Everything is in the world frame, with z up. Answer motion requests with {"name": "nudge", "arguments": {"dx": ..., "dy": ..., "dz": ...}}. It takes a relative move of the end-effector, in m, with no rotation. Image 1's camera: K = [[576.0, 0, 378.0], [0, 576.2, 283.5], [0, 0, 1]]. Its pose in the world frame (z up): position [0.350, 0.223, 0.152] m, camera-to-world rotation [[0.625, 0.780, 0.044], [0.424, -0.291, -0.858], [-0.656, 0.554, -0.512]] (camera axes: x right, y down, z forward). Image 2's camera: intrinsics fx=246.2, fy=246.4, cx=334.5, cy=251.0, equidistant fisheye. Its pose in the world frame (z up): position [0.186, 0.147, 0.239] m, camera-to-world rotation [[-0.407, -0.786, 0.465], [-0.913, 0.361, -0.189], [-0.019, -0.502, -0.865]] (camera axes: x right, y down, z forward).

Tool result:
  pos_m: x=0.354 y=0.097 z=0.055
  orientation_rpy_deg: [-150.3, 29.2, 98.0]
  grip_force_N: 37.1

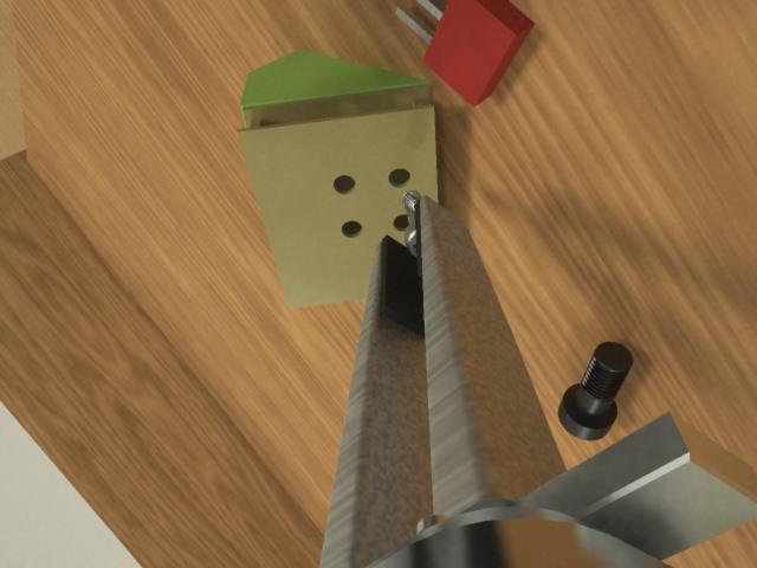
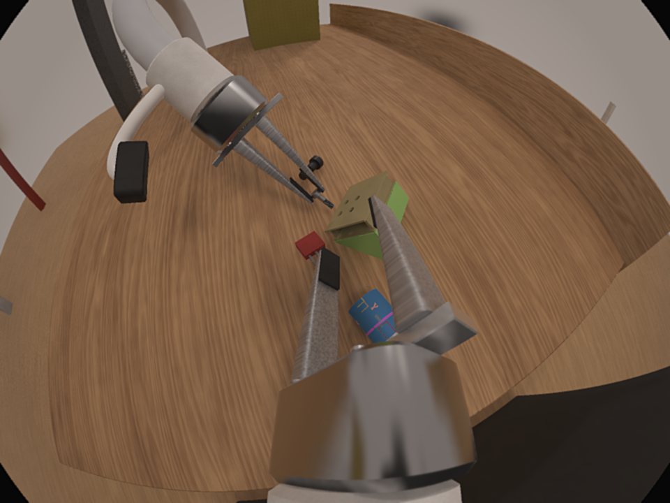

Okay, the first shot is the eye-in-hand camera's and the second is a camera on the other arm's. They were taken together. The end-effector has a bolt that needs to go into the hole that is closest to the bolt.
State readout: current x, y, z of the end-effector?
x=0.354 y=0.097 z=0.055
